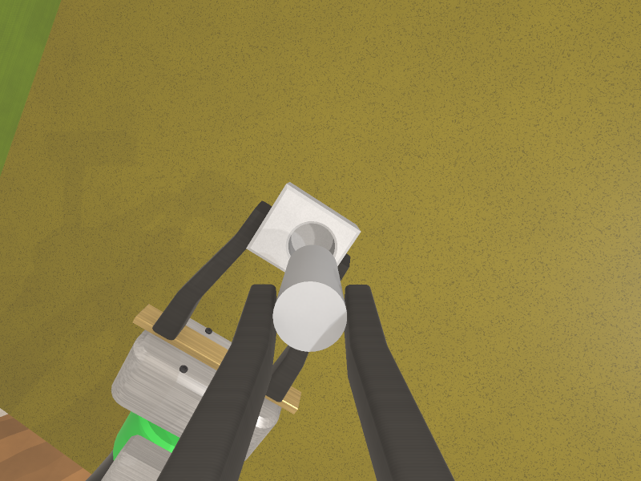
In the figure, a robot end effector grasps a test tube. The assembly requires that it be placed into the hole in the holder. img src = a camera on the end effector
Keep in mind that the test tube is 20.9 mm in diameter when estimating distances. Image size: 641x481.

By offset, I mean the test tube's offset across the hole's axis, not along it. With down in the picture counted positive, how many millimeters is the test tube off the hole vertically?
2 mm
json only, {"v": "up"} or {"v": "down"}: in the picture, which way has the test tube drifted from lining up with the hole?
{"v": "down"}
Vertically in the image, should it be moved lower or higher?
Higher
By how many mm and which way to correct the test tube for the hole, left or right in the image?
1 mm left
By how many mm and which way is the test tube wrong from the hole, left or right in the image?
1 mm right
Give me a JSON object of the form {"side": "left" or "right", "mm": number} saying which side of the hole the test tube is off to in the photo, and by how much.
{"side": "right", "mm": 1}
